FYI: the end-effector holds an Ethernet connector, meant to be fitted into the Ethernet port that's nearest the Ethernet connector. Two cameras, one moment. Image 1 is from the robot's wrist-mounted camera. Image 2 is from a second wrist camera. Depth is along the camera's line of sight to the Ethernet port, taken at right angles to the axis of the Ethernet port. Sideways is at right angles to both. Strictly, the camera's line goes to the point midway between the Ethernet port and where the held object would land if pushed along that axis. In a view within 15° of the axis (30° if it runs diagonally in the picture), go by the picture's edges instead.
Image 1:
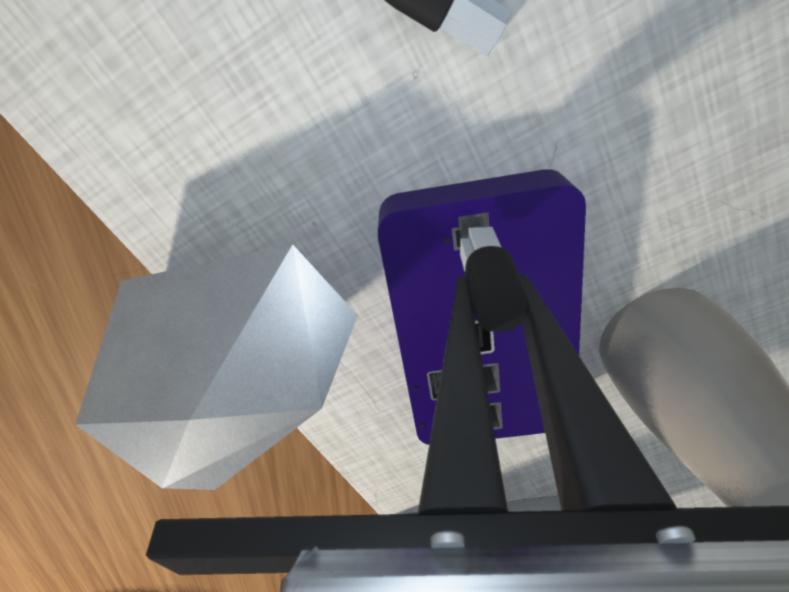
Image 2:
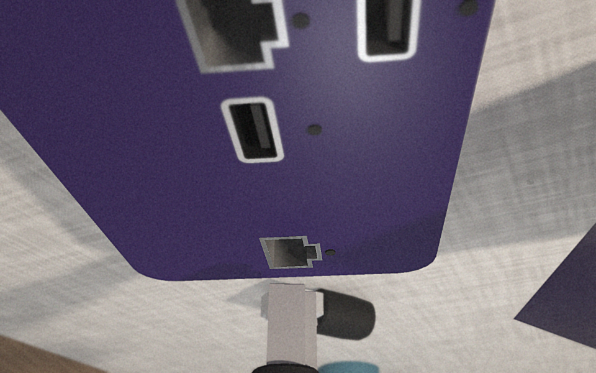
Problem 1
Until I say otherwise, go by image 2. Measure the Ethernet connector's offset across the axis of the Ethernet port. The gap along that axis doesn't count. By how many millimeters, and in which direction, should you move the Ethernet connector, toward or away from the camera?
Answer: 1 mm toward the camera
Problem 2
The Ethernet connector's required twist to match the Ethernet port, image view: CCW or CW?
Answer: CCW
